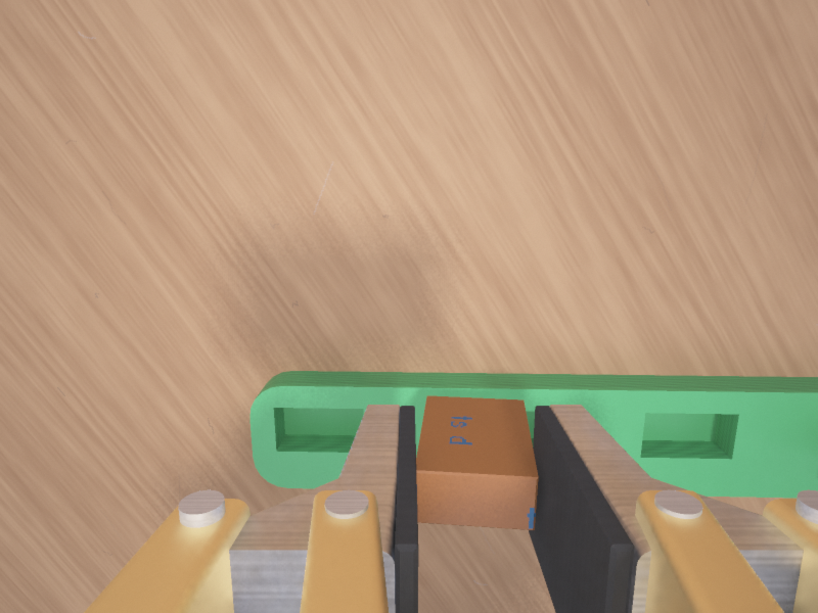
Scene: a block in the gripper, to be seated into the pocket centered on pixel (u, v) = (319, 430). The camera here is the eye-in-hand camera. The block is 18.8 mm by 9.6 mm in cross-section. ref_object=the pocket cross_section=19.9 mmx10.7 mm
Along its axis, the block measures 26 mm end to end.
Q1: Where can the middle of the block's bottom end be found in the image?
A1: (474, 419)
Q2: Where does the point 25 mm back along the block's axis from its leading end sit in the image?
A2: (474, 496)
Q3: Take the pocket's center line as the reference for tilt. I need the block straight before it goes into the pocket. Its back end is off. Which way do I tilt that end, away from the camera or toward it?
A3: Toward the camera.
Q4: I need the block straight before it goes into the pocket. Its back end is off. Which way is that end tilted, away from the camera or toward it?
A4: Away from the camera.
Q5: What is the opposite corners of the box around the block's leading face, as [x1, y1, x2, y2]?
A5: [426, 395, 523, 442]
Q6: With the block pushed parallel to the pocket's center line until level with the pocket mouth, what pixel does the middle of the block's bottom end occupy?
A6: (470, 396)
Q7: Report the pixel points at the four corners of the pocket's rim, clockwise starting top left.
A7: (273, 407), (363, 408), (364, 452), (276, 451)
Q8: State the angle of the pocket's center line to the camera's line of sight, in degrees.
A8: 29 deg
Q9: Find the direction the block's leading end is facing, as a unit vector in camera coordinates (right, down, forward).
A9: [0.11, -0.30, 0.95]
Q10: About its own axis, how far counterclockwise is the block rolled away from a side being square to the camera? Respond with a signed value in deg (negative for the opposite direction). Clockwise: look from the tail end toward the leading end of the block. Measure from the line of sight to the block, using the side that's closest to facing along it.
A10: -2
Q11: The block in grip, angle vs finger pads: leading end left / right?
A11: Right
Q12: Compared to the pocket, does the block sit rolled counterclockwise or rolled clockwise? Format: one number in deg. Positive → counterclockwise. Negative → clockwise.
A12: 0
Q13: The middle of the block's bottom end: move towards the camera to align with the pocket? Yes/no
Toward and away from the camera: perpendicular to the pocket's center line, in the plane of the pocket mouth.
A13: No
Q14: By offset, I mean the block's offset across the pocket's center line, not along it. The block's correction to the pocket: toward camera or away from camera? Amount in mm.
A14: Away from camera, 13 mm.
